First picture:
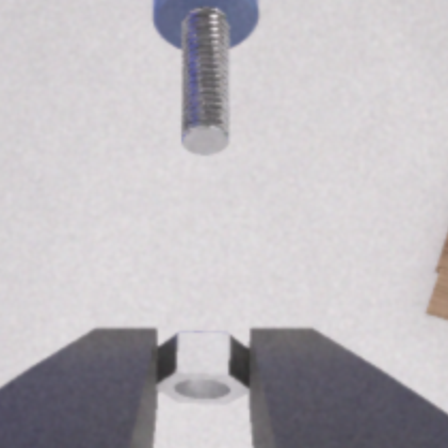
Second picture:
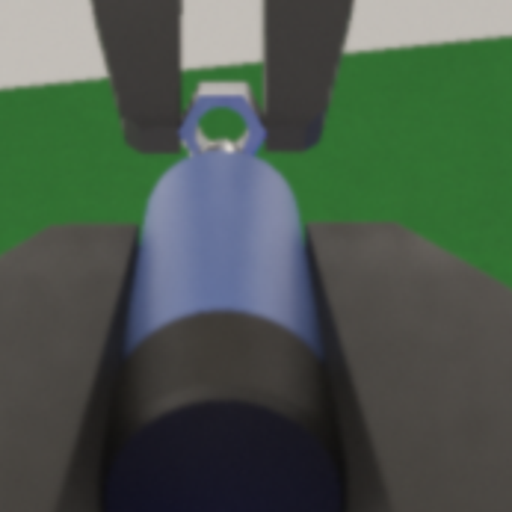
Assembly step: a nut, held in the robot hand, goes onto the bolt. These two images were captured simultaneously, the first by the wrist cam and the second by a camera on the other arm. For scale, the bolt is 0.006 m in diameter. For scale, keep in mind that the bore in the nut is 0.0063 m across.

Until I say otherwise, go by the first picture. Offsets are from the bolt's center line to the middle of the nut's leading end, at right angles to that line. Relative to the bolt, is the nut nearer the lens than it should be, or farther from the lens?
Farther
